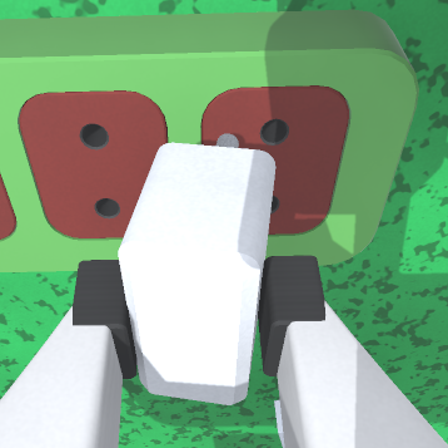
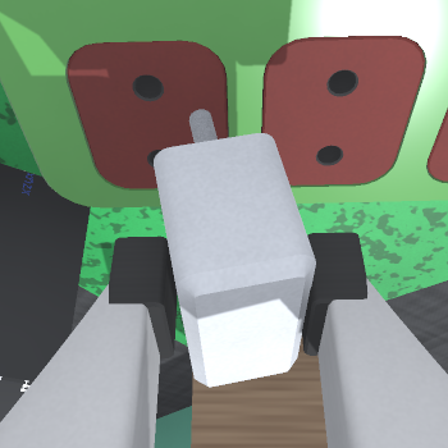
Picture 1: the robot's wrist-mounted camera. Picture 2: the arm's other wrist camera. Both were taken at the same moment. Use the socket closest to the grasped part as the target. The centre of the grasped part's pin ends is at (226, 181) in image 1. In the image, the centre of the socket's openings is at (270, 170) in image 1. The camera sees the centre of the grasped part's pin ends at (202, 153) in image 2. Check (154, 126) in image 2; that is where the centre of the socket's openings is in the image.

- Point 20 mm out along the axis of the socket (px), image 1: (280, 230)
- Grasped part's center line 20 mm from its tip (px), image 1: (212, 244)
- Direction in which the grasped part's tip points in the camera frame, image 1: [0.18, -0.77, 0.61]
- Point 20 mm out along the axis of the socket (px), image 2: (148, 198)
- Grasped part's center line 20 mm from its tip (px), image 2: (221, 227)
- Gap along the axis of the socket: 6.2 mm
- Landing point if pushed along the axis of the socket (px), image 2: (203, 132)
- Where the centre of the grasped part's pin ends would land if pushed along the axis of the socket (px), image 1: (225, 164)
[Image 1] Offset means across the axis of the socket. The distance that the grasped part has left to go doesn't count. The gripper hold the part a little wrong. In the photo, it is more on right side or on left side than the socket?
Left side
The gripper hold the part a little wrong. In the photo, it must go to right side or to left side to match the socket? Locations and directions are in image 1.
Right side
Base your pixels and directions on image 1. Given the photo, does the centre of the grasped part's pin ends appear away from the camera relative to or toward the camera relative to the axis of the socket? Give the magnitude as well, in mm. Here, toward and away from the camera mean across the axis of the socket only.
Toward, 3.5 mm
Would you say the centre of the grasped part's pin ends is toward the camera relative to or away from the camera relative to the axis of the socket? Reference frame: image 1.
Toward
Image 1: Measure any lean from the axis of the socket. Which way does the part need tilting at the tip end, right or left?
Left
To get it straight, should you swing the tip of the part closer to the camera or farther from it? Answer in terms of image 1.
closer
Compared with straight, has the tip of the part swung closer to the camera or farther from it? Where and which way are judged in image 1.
farther
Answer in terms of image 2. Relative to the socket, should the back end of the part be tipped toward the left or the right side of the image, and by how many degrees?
Toward the left side, 11 degrees
